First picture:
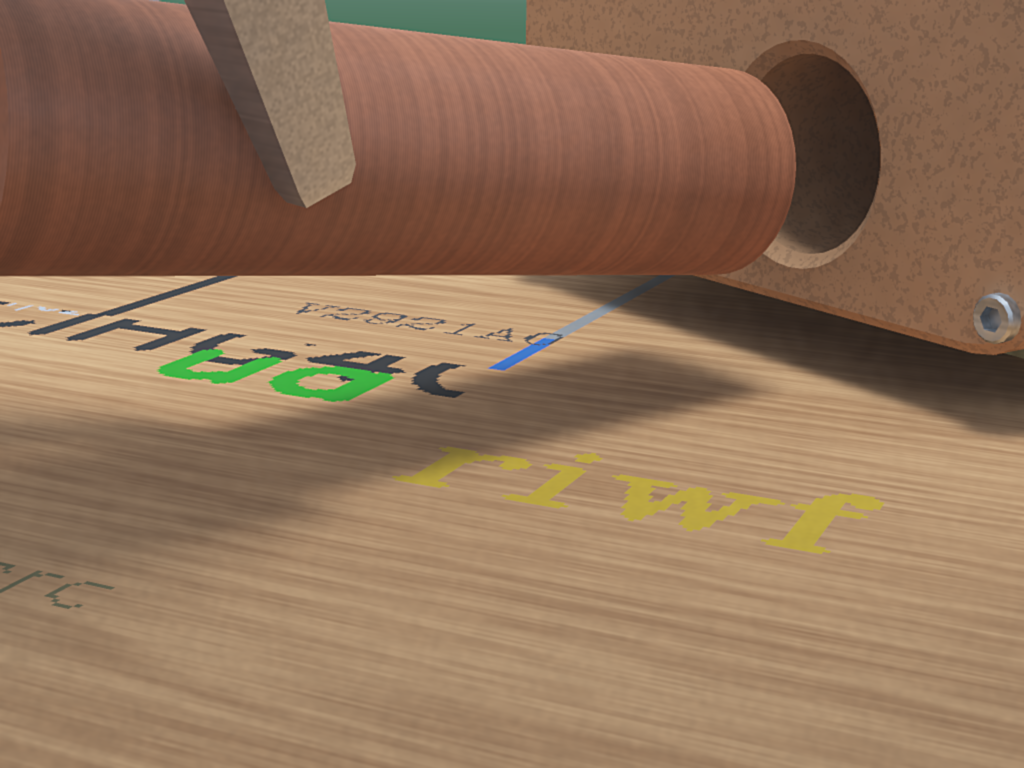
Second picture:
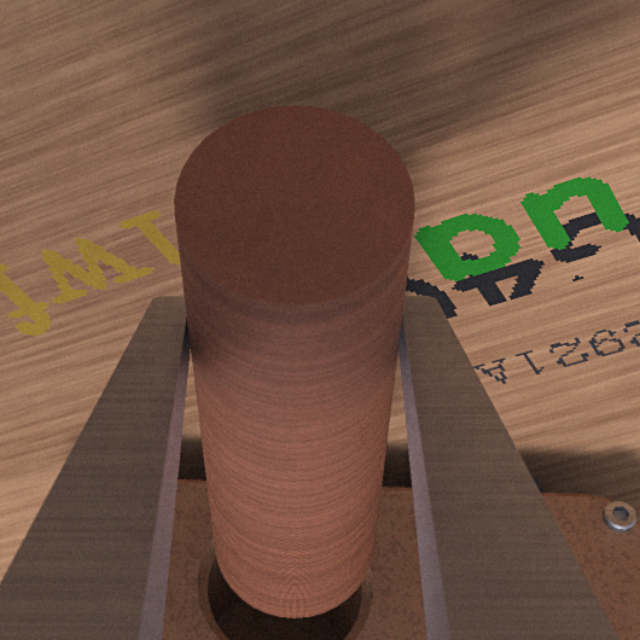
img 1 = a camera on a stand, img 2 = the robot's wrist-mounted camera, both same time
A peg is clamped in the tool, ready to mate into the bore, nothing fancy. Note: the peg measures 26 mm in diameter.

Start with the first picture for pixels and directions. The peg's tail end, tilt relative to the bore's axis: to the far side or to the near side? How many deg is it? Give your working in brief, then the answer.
Leading end at [717, 172]
50 mm back along its center line: [393, 154]
If it were straight, that would be at [372, 201]
The difference has a component of 21.7 px to the near side
At about 4.49 px/mm, that's 21.7 / 4.49 = 4.8 mm
Its tail end leans asin(4.8 / 50) = 6° that way, so its leading end points to the far side
Answer: Near side, 6°
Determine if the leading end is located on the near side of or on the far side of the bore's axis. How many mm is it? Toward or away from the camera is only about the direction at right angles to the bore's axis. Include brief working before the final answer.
The first picture: leading end at [717, 172], bore at [796, 155]
The second picture: leading end at [294, 538], bore at [285, 584]
Let g be the gap along the axis, d the offset away from the first picture's camera, and s the offset downward in the first picture
s ≈ 1.3 mm
In the first picture it looks 10.0 mm out along the axis: 0.72 g + 0.69 d = 10.0
In the second picture it looks 0.3 mm across the axis (right is positive): 0.95 d - 0.32 s = 0.3
Solving: g = 13.2 mm, d = 0.8 mm
Answer: Far side, 0.8 mm
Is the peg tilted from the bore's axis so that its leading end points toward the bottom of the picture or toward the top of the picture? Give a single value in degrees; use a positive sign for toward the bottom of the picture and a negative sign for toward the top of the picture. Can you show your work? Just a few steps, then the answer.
Leading end at [717, 172]
50 mm back along its center line: [393, 154]
If it were straight, that would be at [372, 201]
The difference has a component of 45.3 px toward the top of the picture
At about 9.31 px/mm, that's 45.3 / 9.31 = 4.9 mm
Its tail end leans asin(4.9 / 50) = 6° that way, so its leading end points toward the bottom of the picture
Answer: +6
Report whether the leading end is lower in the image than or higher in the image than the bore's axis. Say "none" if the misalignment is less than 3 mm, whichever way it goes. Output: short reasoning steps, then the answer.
Leading end at [717, 172], bore at [796, 155]
Gap along the axis ≈ 13.2 mm
Pushed straight in, it lands at [793, 166]
Its miss has a component of 10.0 px toward the bottom of the picture
Scale that way ≈ 7.67 px/mm
Offset = 10.0 / 7.67 = 1.3 mm
Answer: none
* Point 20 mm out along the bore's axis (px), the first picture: [679, 165]
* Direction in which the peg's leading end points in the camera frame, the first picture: [0.77, -0.05, 0.63]
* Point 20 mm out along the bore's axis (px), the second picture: [294, 526]
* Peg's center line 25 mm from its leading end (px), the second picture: [294, 475]
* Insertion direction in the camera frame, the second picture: [-0.08, 0.66, 0.75]
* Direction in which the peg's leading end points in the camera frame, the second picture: [0.00, 0.57, 0.82]
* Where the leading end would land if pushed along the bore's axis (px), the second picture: [288, 576]
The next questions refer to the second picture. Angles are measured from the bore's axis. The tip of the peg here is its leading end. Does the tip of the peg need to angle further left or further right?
Further left
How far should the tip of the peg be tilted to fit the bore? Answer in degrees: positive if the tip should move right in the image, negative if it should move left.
-3°
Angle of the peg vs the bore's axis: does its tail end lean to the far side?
No
